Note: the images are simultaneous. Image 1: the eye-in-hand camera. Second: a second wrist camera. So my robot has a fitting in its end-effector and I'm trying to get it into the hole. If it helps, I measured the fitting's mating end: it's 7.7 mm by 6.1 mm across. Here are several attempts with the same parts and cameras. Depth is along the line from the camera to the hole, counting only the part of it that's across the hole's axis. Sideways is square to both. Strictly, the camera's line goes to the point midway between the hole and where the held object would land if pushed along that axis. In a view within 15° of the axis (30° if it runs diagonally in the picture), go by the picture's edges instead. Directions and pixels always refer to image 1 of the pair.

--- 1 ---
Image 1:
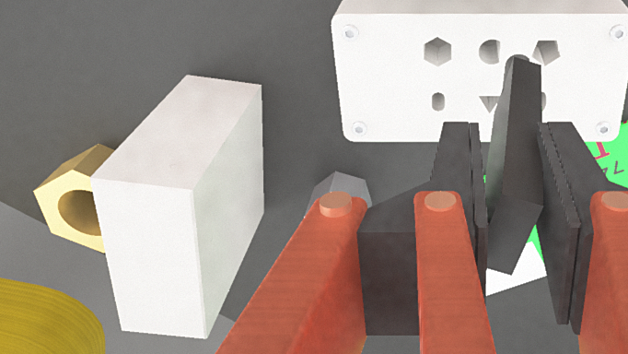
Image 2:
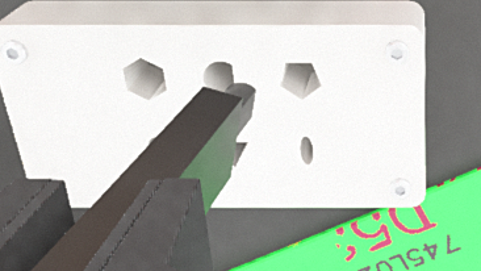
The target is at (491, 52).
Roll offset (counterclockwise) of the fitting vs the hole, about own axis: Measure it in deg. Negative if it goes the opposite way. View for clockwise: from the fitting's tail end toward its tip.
-14.8
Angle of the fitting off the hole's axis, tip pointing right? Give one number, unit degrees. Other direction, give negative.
7.2
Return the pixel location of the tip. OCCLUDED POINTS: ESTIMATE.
(518, 66)
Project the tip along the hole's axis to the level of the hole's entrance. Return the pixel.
(514, 50)
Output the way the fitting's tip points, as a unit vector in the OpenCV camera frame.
[0.13, -0.51, 0.85]

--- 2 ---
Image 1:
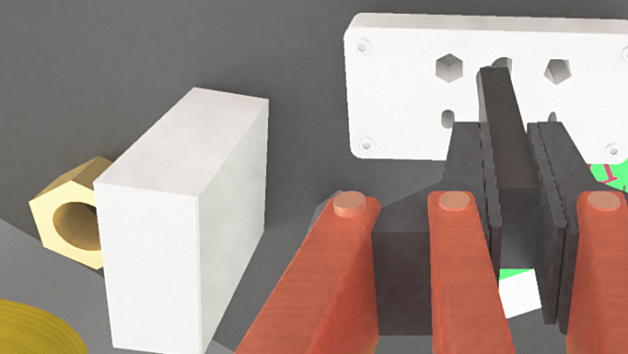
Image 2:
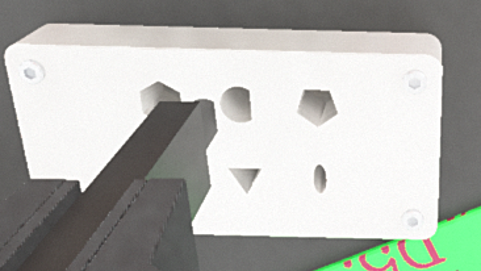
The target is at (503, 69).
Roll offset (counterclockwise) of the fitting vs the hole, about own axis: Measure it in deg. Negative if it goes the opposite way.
1.5
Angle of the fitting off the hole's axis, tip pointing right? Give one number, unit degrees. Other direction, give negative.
-0.4
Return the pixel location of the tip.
(489, 77)
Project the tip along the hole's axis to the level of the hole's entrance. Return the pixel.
(487, 67)
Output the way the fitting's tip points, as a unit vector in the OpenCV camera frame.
[-0.01, -0.45, 0.89]

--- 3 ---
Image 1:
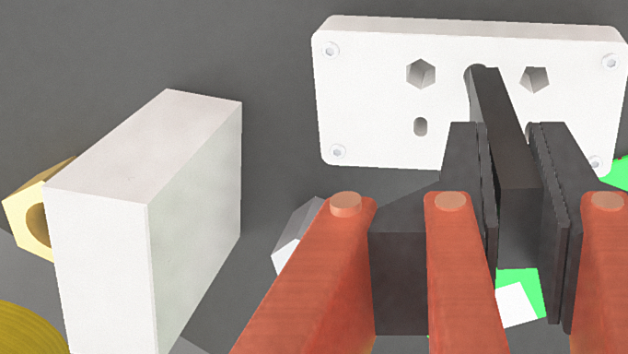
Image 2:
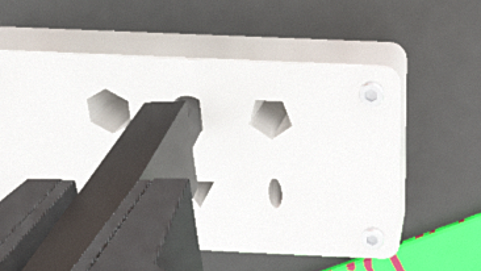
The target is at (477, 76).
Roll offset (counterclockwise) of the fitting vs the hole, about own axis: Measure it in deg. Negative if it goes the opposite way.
1.6
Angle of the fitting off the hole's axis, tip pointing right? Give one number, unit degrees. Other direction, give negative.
-6.2
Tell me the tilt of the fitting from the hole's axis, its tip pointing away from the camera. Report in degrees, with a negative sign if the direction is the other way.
-0.2
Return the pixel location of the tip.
(477, 77)
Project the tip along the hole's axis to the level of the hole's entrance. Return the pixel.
(477, 76)
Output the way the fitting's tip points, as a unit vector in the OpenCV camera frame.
[-0.06, -0.45, 0.89]

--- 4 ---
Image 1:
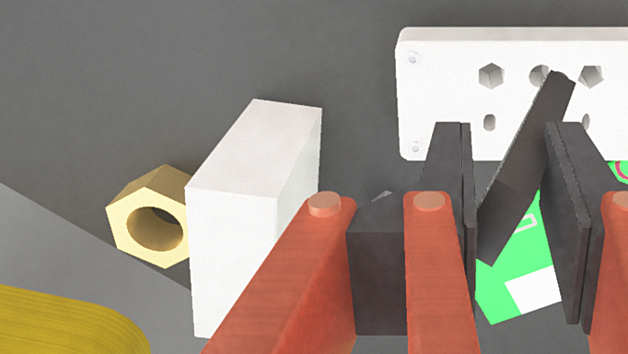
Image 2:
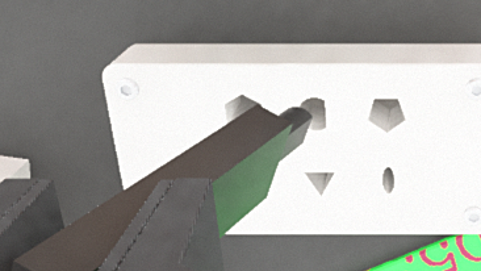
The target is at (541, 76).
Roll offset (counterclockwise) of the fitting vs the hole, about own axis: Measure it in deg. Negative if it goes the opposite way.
-22.9
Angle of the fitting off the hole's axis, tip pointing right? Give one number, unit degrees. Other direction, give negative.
16.0
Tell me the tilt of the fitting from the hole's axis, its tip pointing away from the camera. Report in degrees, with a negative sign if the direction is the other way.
8.6
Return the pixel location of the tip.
(557, 83)
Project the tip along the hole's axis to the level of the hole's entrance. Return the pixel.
(544, 54)
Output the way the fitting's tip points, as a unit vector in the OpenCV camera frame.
[0.31, -0.41, 0.86]

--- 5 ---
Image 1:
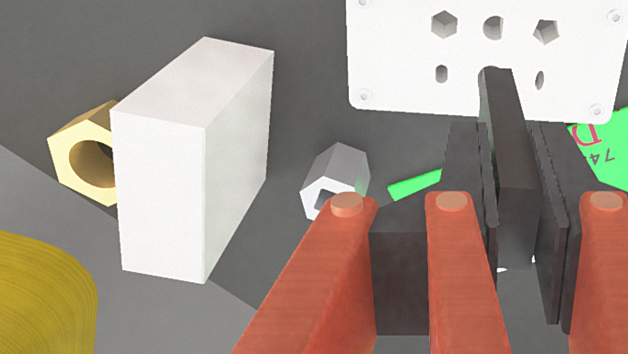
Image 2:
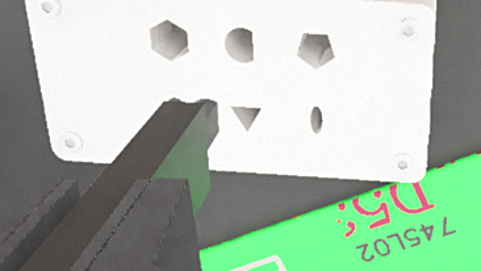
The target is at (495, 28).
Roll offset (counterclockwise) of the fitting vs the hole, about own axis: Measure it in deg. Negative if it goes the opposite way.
-0.5
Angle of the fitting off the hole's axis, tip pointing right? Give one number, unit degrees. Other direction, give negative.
-1.8
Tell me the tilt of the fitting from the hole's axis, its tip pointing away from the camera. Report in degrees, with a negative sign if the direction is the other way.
1.0
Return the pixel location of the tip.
(490, 77)
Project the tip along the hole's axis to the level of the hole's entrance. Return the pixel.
(488, 48)
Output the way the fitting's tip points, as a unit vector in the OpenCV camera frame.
[0.00, -0.45, 0.89]
